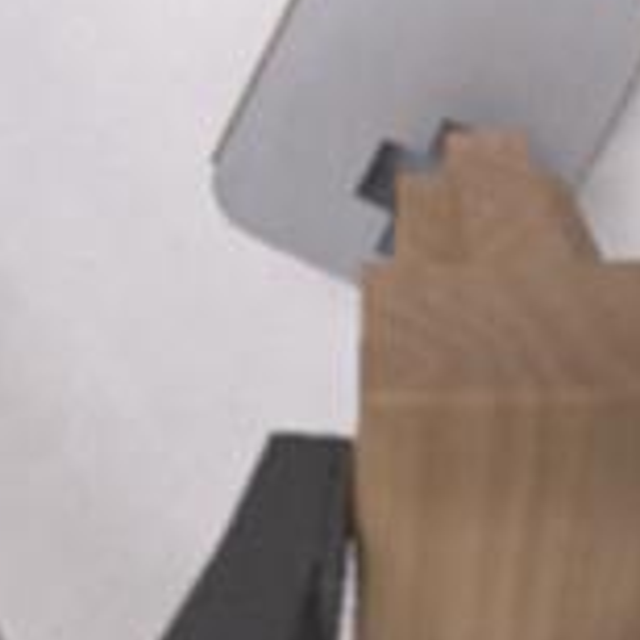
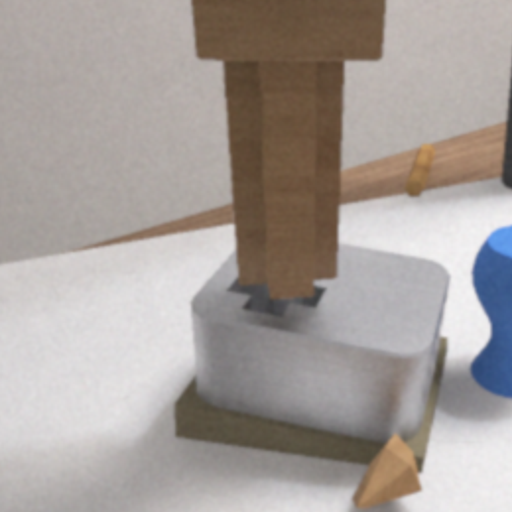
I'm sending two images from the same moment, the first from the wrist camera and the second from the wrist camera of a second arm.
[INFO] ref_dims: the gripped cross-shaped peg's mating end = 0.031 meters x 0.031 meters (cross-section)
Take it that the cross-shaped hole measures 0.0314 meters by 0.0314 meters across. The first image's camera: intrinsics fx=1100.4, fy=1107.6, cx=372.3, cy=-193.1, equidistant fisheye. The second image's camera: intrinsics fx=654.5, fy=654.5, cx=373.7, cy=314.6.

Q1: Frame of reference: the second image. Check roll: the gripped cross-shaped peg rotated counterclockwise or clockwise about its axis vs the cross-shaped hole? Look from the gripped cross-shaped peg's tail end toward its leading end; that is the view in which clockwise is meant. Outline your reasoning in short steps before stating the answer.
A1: Across its leading end, its midline runs from (241, 276) to (330, 270)
Matched to the cross-shaped hole, that would run from (244, 265) to (329, 280)
So it's rolled about 25° counterclockwise
Final answer: counterclockwise
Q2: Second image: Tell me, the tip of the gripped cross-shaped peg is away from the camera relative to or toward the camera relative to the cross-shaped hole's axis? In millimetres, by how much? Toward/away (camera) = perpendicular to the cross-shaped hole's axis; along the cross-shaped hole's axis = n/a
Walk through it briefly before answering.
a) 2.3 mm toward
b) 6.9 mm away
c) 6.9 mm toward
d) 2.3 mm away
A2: The second image: leading end at (286, 273), cross-shaped hole at (277, 289)
The first image: leading end at (478, 208), cross-shaped hole at (439, 200)
Let g be the gap along the axis, d the offset away from the second image's camera, and s the offset to the right in the second image
s ≈ 3.0 mm
In the second image it looks 5.3 mm out along the axis: 0.86 g + 0.52 d = 5.3
In the first image it looks 7.3 mm across the axis (right is positive): -0.98 d + 0.18 s = 7.3
Solving: g = 10.3 mm, d = -6.9 mm
Final answer: c
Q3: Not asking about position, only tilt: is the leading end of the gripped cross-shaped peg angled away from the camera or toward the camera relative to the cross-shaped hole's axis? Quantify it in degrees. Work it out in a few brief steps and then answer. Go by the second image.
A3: If it were straight, the gripped cross-shaped peg would be seen about 60° from end-on
It's seen about 57° from end-on
Its tail end leans 60 - 57 = 3° toward the camera, so its leading end points away from the camera
Final answer: away, 3 deg
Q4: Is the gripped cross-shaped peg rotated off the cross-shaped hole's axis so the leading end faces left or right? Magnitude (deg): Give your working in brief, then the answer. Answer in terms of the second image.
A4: Leading end at (286, 273)
50 mm back along its center line: (283, 122)
If it were straight, that would be at (289, 119)
The difference has a component of 5.4 px left
At about 3.58 px/mm, that's 5.4 / 3.58 = 1.5 mm
Its tail end leans asin(1.5 / 50) = 2° that way, so its leading end points right
Final answer: right, 2 deg
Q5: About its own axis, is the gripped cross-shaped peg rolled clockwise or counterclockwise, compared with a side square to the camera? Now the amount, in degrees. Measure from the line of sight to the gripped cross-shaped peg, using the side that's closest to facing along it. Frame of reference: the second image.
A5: counterclockwise, 6 deg
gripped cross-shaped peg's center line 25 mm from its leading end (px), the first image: (492, 262)
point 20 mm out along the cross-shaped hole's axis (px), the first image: (440, 236)
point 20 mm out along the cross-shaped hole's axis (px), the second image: (277, 236)
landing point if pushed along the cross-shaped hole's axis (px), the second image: (286, 300)
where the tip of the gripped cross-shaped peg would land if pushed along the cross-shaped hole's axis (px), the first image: (476, 190)
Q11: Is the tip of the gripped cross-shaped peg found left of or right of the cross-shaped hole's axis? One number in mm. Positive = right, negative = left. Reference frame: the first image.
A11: +7.3
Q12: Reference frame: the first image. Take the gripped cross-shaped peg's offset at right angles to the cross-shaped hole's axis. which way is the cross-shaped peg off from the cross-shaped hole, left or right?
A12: right
